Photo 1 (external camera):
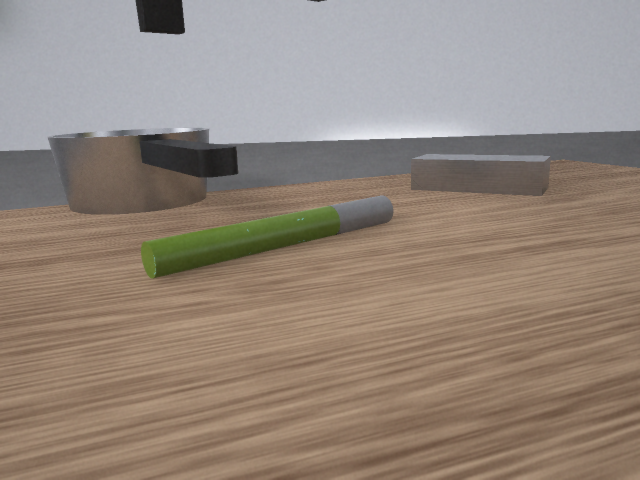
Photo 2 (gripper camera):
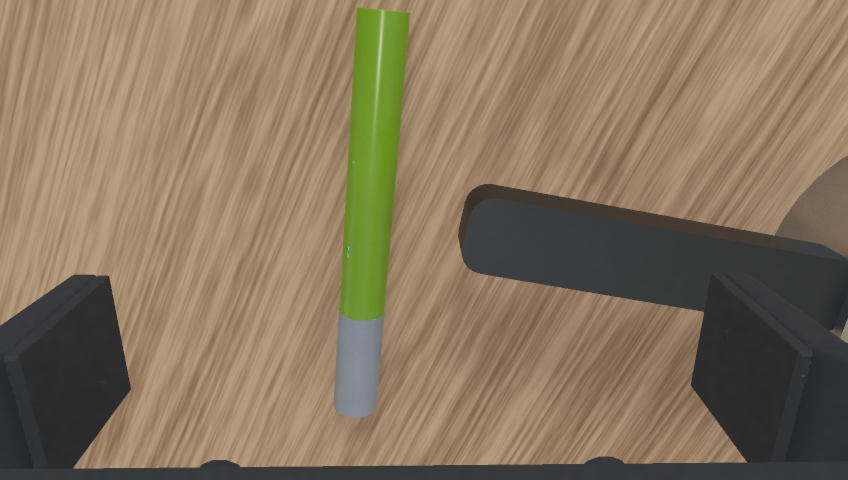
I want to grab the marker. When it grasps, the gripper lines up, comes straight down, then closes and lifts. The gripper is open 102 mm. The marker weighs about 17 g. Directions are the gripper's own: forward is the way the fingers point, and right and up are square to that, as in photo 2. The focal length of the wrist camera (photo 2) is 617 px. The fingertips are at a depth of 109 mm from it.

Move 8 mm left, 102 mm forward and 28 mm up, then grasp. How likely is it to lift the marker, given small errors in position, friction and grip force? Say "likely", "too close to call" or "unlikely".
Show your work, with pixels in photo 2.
Open fingertips: (224, 92) and (548, 93)
Their height above the table: 6 mm
Way in: clear.
The fingers overlap it by 10 mm from their tips.
Width at the pads: 18 mm
Once gripped, the pads press on it head-on.
Weight: about 17 g
Center of mass: (367, 231), 46 mm horizontally from the middle of where it's gripped
The pads can hold that.
Answer: likely

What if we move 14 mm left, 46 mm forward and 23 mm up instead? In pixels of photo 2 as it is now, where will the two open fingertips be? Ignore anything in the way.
(131, 146) and (571, 146)
